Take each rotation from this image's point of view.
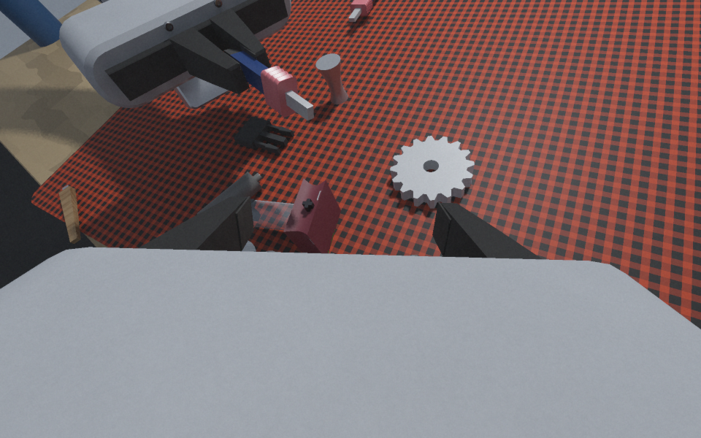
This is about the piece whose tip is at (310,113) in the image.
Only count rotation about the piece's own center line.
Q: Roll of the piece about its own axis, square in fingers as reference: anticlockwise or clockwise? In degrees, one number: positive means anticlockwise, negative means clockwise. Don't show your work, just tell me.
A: -10
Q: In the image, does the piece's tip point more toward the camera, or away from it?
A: Toward
